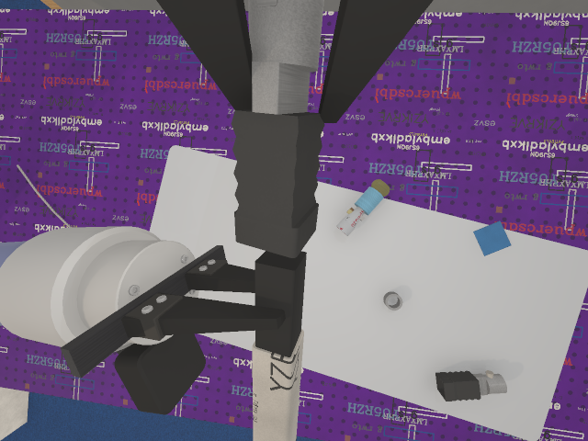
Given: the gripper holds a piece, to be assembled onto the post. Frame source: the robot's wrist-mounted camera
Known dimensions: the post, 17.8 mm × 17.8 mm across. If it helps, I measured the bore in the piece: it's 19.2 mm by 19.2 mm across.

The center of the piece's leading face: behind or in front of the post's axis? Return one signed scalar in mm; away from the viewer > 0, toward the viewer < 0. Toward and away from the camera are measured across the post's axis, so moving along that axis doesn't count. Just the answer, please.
-4.8
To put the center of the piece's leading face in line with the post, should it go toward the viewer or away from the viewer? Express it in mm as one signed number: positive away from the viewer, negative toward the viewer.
4.8
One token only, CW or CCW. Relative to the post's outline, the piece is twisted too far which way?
CW
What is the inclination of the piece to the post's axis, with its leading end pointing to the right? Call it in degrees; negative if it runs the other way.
-1
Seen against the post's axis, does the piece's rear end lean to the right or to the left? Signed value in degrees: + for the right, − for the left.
1
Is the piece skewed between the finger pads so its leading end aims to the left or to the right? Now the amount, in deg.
2 deg left
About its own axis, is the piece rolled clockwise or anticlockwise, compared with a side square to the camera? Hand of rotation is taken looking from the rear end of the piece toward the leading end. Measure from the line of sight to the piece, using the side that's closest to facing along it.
clockwise
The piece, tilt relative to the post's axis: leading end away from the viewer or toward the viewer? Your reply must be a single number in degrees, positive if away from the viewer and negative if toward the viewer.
7
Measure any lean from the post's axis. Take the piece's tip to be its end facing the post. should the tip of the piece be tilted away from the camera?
no
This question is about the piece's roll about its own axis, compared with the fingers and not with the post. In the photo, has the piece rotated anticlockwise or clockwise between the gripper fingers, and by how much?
It has rotated 23° clockwise between the fingers.
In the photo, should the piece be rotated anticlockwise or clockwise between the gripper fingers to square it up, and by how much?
It should be rotated 23° anticlockwise between the fingers.
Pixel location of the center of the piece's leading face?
(278, 235)
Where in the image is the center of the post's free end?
(281, 257)
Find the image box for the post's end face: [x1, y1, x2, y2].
[253, 245, 307, 271]
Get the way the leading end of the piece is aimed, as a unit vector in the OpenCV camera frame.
[-0.06, 0.89, 0.45]
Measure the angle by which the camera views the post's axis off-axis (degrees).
62
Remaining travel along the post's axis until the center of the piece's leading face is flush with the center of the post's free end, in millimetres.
12.2 mm
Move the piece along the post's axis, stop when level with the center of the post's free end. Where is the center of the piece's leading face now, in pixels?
(277, 262)
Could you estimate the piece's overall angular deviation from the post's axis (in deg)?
7
